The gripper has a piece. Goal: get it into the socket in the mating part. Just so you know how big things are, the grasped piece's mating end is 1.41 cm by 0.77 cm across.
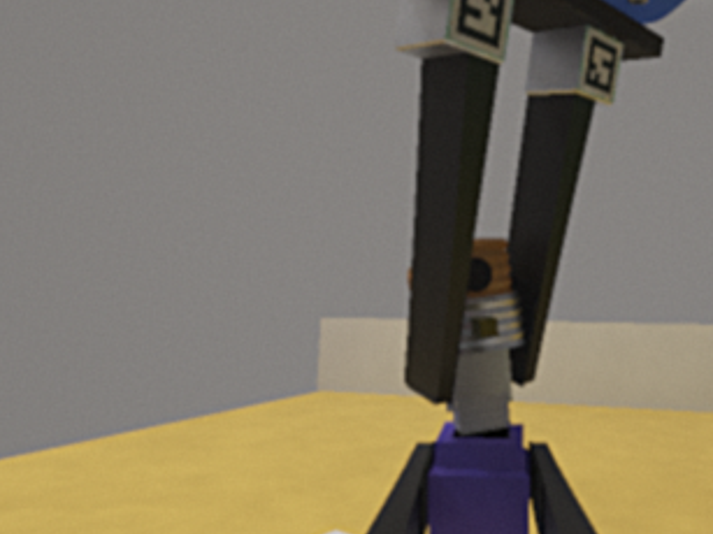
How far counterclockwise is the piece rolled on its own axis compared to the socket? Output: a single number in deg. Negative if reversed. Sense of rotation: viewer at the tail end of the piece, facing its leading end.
+21
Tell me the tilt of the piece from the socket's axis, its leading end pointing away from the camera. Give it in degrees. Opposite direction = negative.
-1
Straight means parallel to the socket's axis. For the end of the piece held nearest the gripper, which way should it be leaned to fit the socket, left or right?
right
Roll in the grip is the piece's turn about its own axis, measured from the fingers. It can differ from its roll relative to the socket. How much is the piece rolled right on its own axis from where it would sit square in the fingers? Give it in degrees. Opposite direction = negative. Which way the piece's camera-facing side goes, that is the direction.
-27
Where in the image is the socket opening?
[481, 432]
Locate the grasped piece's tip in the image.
[482, 426]
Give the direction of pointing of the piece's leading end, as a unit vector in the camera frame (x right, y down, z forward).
[0.09, 1.00, -0.01]
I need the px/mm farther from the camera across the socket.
1.3
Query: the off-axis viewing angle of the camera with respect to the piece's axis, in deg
73°
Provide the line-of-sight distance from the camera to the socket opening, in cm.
14.6 cm
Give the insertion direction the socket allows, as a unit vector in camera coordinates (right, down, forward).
[0.00, 1.00, 0.01]
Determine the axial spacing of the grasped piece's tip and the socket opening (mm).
0.9 mm
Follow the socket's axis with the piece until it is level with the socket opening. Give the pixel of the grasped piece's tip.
[482, 429]
